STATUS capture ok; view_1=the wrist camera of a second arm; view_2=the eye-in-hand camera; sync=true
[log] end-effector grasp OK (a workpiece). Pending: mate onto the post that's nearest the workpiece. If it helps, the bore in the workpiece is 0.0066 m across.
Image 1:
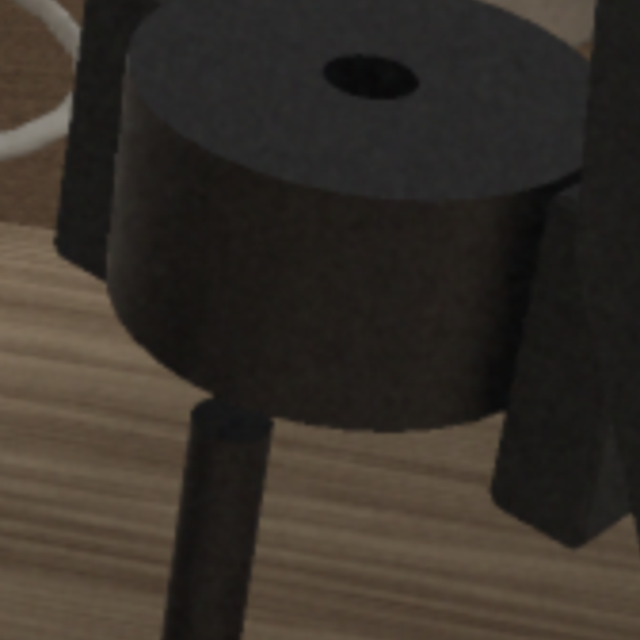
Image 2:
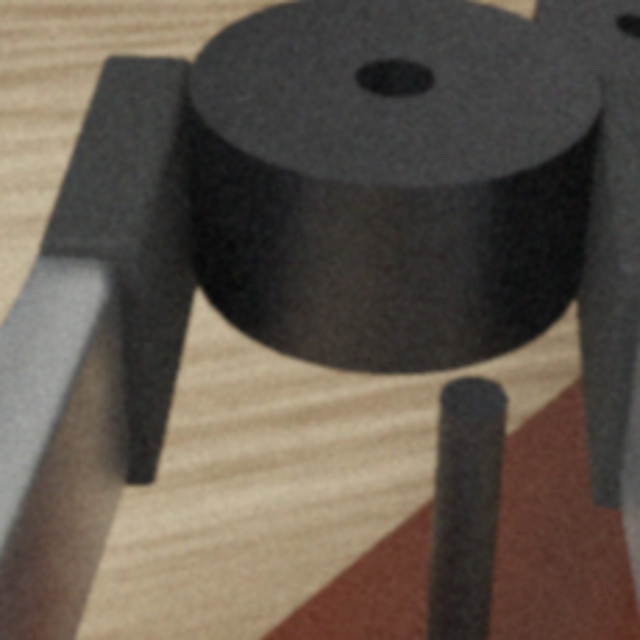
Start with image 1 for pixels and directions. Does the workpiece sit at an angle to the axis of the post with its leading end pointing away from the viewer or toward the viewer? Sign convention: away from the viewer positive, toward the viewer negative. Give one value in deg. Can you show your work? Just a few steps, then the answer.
If it were straight, the workpiece would be seen about 60° from end-on
It's seen about 59° from end-on
Its back end leans 60 - 59 = 1° toward the viewer, so its leading end points away from the viewer
Answer: +1
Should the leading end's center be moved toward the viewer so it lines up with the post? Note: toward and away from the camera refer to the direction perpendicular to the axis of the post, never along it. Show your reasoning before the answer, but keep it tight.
Image 1: leading end at (340,296), post at (232,419)
Image 2: leading end at (387,256), post at (473,397)
Let g be the gap along the axis, d the offset away from image 1's camera, and s the offset to the right in image 1
s ≈ 6.5 mm
In image 1 it looks 9.4 mm out along the axis: 0.84 g + 0.54 d - 0.01 s = 9.4
In image 2 it looks 11.2 mm out along the axis: 0.77 g - 0.5 d - 0.39 s = 11.2
Solving: g = 14.5 mm, d = -5.1 mm
Answer: No
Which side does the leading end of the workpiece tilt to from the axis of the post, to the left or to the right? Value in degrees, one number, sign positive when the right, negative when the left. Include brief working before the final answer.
Leading end at (340,296)
10 mm back along its center line: (357,171)
If it were straight, that would be at (360,170)
The difference has a component of 2.4 px to the left
At about 14.53 px/mm, that's 2.4 / 14.53 = 0.2 mm
Its back end leans asin(0.2 / 10) = 1° that way, so its leading end points to the right
Answer: +1
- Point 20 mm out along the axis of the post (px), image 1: (265,181)
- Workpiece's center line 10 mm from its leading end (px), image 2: (391,156)
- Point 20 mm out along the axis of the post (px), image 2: (487,211)
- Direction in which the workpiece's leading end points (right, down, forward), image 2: [-0.05, 0.89, 0.46]
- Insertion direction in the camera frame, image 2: [-0.04, 0.88, 0.48]
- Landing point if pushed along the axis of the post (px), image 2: (382,390)
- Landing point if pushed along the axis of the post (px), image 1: (313,471)
